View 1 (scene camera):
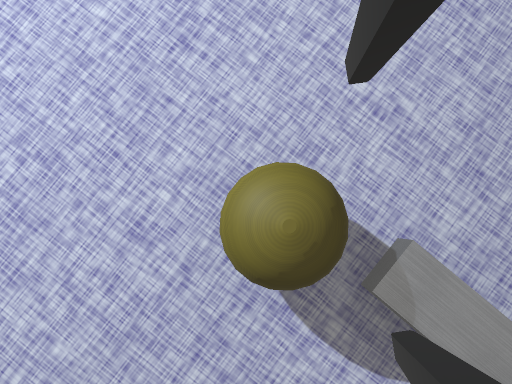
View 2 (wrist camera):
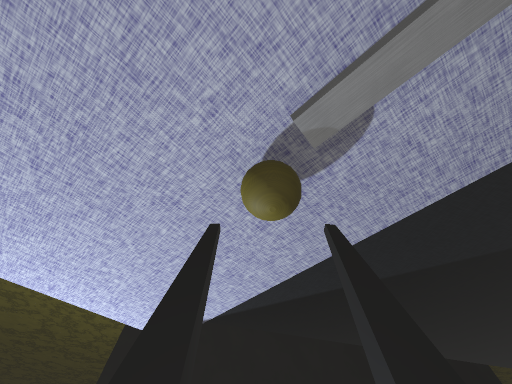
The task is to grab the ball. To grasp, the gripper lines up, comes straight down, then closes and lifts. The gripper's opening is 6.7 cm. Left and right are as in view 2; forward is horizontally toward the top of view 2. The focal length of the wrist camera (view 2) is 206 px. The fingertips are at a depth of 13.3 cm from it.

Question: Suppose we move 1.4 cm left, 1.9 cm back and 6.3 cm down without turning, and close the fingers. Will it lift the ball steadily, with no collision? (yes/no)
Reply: no

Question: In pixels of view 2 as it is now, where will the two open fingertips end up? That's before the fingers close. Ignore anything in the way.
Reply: (217, 195) and (288, 196)

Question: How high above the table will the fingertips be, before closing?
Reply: 4.0 cm
